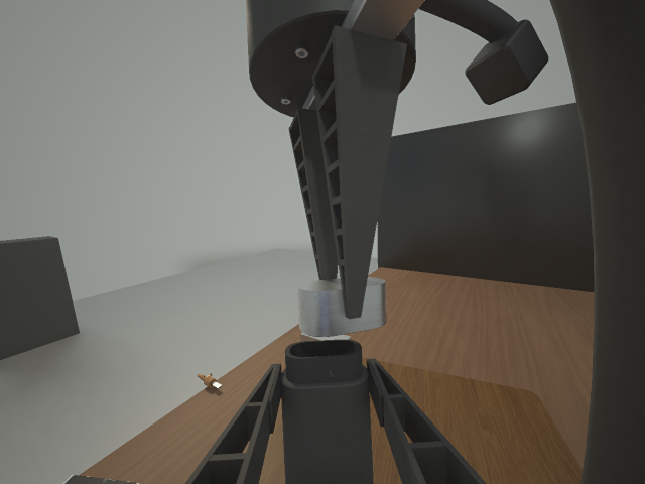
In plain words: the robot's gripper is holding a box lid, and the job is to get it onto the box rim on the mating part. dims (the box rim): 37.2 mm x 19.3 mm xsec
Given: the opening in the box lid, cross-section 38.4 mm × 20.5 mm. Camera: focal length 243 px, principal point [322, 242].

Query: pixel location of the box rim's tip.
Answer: [323, 348]
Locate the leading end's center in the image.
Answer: [343, 323]
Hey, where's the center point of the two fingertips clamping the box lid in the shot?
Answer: [340, 307]
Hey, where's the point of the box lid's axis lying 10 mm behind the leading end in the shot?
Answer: [342, 302]
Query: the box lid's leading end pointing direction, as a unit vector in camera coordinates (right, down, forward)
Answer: [0.04, 1.00, 0.02]
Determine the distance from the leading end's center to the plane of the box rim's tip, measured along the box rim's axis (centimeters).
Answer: 1.2 cm
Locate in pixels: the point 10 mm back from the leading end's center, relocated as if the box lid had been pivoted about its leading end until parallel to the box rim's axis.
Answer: [342, 302]
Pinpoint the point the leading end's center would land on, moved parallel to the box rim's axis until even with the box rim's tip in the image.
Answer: [344, 346]
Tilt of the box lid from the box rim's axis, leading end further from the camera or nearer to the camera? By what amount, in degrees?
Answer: Further, 1 degree
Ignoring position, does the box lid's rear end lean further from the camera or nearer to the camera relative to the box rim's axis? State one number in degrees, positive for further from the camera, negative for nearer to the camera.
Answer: -1
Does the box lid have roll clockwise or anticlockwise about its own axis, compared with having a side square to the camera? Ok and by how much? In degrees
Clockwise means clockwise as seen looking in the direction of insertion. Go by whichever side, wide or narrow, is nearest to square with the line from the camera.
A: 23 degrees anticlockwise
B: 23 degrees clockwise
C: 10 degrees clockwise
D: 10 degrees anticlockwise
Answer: A
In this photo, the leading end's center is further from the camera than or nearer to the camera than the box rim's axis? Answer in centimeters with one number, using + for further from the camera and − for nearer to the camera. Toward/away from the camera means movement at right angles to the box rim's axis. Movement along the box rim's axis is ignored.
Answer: 0.0
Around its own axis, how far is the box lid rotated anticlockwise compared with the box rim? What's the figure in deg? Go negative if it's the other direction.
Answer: 18
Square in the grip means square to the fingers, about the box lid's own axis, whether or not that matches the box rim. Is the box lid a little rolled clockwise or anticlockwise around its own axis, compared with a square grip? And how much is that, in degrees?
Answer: 0 degrees
